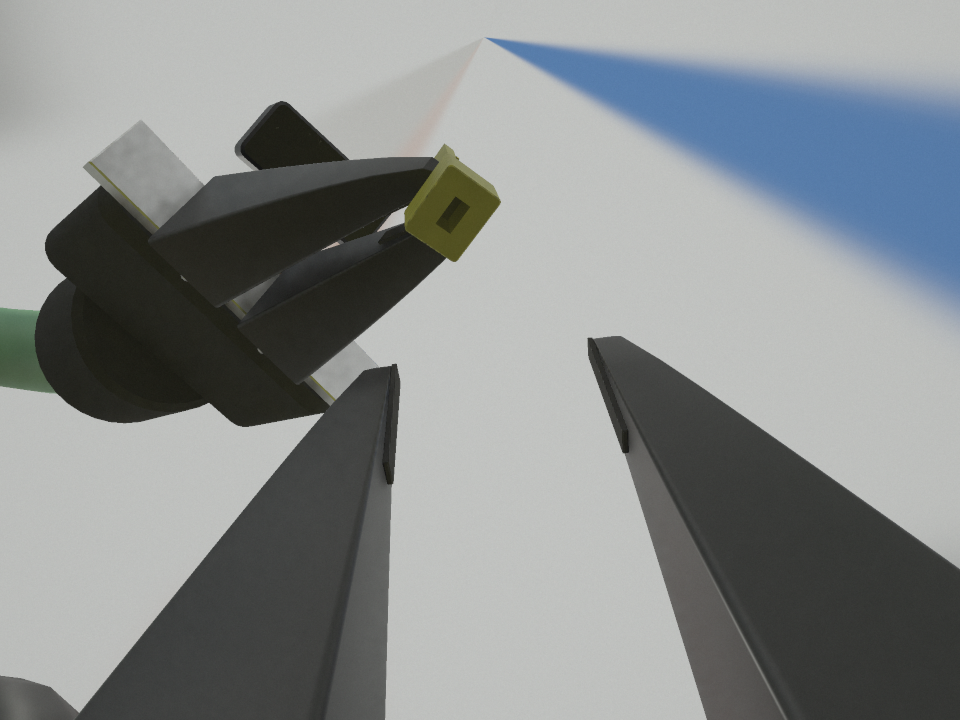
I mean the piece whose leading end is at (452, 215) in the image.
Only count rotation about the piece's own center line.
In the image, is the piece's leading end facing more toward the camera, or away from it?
Toward

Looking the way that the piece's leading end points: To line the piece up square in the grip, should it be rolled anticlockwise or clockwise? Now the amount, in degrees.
16.6° anticlockwise
